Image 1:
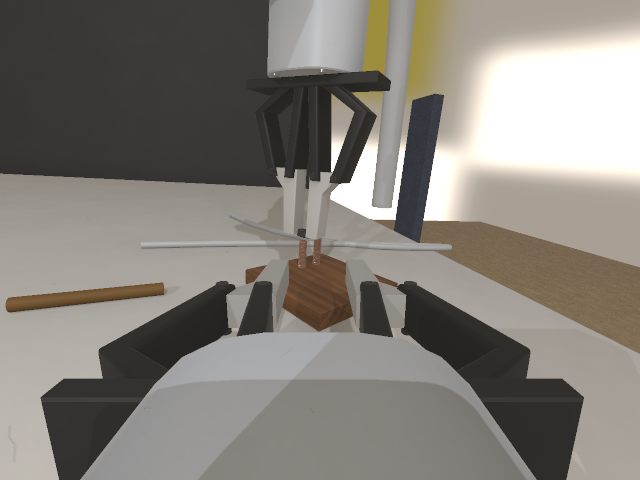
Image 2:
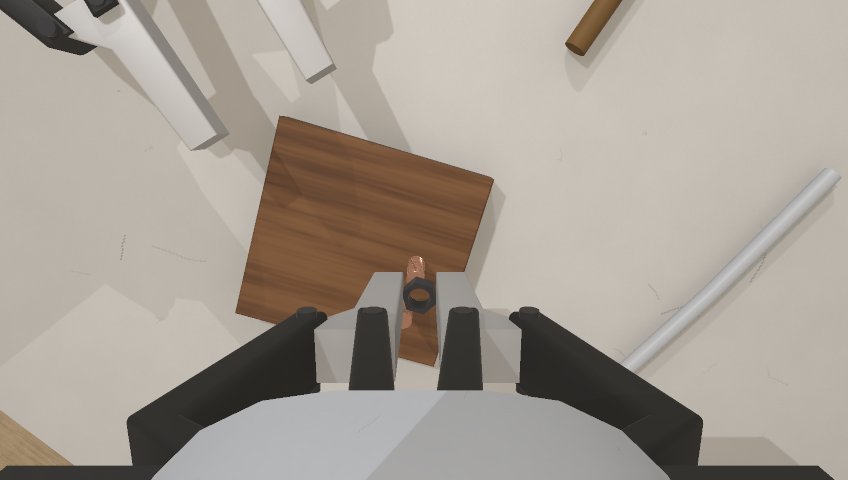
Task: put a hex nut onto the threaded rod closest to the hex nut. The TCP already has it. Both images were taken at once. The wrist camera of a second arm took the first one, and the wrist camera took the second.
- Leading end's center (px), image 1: [304, 236]
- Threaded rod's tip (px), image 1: [303, 240]
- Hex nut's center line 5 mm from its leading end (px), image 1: [305, 230]
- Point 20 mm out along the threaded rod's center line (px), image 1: [305, 213]
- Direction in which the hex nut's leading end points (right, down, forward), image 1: [-0.19, 0.97, 0.18]
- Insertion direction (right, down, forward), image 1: [-0.08, 0.96, 0.26]
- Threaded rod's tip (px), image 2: [415, 279]
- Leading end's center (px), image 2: [420, 291]
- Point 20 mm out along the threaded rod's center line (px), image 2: [414, 300]
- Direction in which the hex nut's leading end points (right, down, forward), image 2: [0.06, -0.34, 0.94]
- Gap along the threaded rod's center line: 2.3 mm
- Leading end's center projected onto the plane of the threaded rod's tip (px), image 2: [420, 289]
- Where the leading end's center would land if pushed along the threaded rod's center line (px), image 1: [304, 239]
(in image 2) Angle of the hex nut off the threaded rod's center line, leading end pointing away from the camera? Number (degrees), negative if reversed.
-7
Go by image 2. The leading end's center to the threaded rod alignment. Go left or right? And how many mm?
1.7 mm left
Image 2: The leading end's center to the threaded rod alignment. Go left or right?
Left
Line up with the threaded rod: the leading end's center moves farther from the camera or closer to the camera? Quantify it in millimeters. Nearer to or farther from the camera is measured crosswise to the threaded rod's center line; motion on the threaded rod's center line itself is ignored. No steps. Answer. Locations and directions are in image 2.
3.1 mm closer
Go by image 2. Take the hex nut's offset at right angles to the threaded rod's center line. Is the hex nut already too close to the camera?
No
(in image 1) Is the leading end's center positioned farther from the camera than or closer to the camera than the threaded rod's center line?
Farther
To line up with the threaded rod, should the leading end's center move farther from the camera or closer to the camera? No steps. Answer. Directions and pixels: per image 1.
Closer
